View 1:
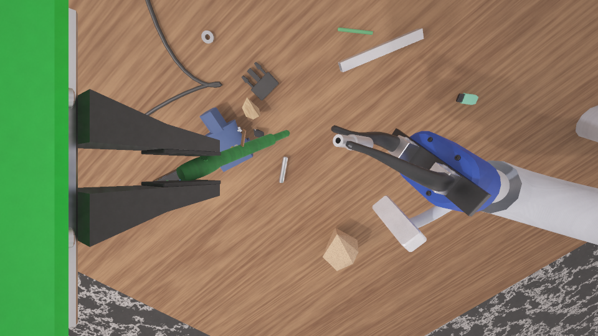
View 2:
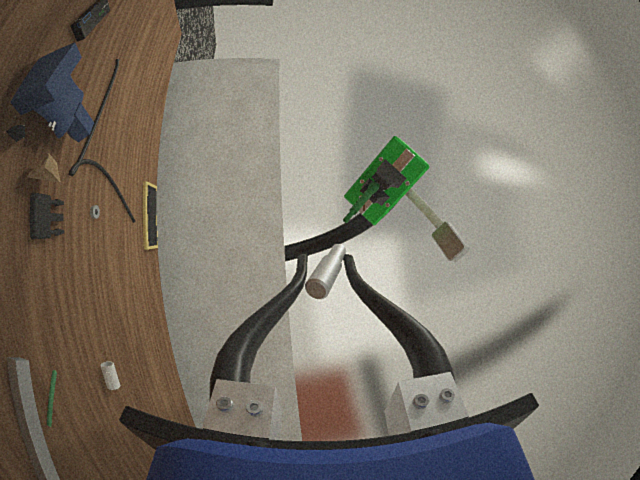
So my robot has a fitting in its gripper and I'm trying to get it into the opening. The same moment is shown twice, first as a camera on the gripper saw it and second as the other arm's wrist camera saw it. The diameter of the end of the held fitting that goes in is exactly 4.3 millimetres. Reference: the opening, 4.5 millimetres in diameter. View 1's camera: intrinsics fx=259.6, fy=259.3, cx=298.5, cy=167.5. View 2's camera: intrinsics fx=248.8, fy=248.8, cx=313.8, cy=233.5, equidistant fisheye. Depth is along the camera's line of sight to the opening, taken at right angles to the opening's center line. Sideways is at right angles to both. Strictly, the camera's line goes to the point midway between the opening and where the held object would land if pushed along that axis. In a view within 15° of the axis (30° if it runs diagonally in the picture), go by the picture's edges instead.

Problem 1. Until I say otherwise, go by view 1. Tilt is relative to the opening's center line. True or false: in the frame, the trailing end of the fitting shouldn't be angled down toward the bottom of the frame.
True

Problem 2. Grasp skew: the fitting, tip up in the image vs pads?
Yes

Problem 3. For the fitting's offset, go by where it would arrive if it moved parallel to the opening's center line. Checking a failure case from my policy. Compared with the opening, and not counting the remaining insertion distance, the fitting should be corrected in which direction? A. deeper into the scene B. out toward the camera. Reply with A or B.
B

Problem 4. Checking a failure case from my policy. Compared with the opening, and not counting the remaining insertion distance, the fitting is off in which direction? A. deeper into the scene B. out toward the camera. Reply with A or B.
A

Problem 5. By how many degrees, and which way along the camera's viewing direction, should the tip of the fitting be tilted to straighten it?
6° toward the camera
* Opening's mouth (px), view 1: (338, 140)
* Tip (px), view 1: (287, 132)
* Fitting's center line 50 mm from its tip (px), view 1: (219, 159)
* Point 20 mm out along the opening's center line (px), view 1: (320, 138)
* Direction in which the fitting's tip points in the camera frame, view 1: [0.62, -0.35, 0.71]
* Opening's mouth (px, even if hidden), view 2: (339, 250)
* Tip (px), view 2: (344, 221)
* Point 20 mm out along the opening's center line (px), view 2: (346, 237)
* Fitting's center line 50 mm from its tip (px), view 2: (369, 191)
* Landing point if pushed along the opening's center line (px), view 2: (328, 245)
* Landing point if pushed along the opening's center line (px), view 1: (330, 138)
